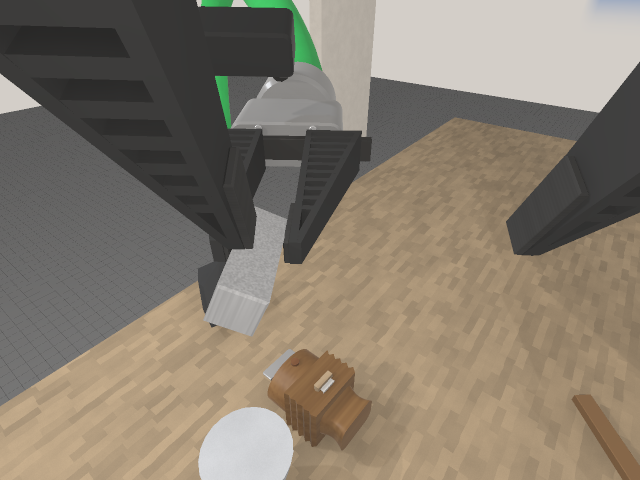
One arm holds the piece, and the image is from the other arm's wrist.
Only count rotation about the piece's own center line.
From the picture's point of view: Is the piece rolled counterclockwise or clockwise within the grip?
clockwise
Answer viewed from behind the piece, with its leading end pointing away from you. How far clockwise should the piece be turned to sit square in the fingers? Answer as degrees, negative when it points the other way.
24
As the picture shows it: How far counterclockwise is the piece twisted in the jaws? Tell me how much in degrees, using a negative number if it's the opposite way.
-24
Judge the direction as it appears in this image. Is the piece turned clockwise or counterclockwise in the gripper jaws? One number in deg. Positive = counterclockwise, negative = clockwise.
-24
